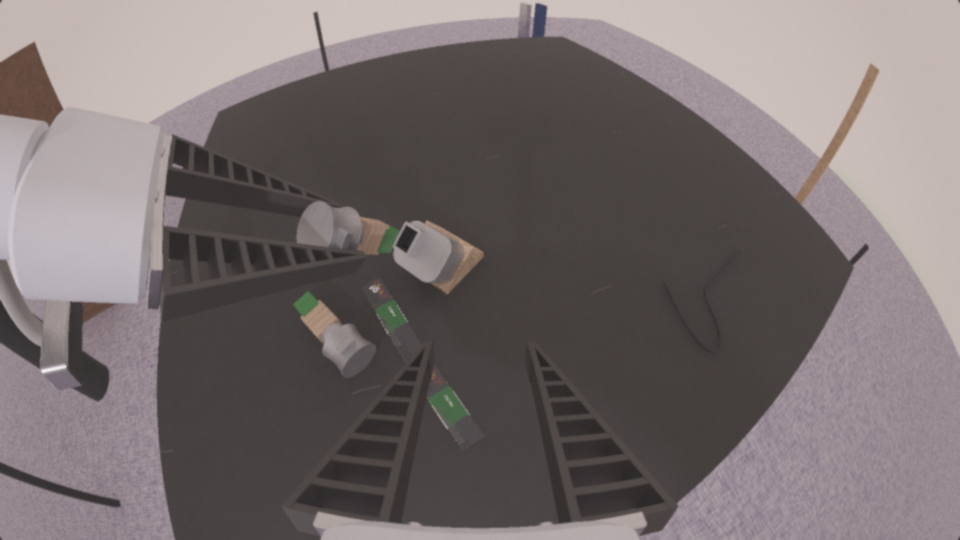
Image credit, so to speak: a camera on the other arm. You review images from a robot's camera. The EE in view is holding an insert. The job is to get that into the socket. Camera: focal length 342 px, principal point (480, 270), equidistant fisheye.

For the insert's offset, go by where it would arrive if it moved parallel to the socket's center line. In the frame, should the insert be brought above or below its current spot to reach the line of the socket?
Above
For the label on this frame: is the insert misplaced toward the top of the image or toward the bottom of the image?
Bottom
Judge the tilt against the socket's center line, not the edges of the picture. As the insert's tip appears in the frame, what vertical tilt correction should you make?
Tip tilted down
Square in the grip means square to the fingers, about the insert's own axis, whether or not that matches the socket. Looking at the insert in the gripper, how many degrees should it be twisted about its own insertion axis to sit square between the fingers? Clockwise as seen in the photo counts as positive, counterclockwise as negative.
23°
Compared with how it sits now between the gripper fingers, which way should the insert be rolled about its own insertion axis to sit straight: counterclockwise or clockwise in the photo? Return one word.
clockwise
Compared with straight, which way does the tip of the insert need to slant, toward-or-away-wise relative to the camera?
Toward the camera
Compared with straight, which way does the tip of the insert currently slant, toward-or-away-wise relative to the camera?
Away from the camera
